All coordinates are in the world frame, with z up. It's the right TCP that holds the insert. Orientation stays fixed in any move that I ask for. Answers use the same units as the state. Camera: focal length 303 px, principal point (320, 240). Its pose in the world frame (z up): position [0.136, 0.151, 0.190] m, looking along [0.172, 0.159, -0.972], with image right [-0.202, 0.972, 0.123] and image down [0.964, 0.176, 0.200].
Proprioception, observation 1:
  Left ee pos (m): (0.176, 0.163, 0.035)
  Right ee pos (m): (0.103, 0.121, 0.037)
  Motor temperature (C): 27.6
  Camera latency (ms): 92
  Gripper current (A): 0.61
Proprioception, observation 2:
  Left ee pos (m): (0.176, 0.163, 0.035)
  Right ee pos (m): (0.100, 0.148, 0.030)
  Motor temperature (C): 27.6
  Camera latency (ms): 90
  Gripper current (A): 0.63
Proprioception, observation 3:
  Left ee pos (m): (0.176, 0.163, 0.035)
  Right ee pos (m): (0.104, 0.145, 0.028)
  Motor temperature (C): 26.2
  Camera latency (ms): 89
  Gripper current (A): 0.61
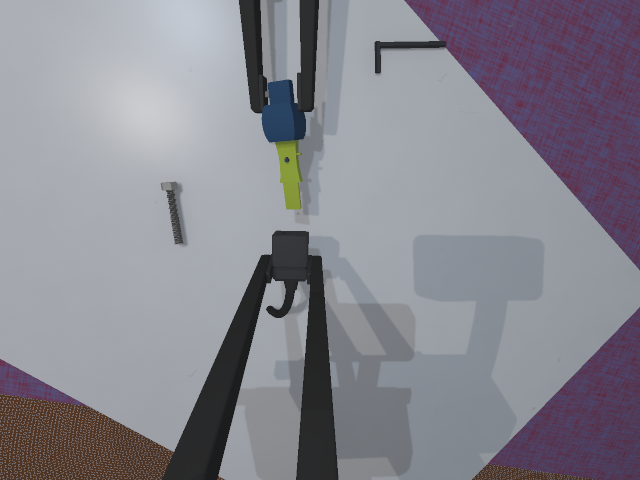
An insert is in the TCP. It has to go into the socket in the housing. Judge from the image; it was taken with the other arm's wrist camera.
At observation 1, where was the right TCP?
(0.103, 0.121, 0.037)
